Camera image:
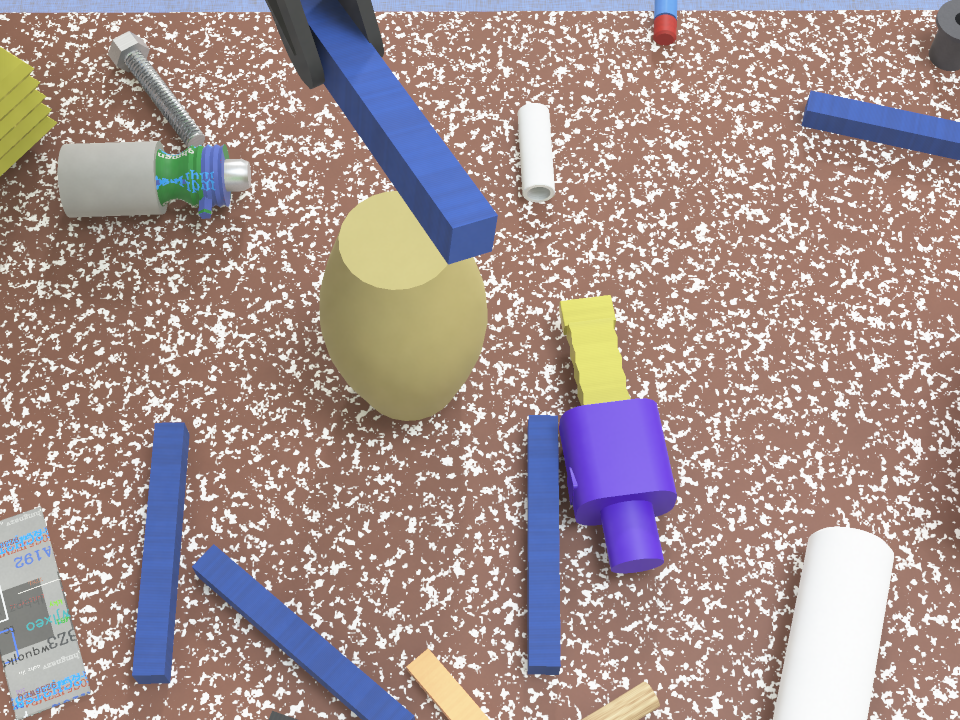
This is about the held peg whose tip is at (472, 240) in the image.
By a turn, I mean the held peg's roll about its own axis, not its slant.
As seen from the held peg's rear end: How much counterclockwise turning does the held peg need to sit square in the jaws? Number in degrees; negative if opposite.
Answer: -14

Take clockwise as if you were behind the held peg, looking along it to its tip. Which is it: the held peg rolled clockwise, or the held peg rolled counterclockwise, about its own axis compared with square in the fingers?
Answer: Counterclockwise
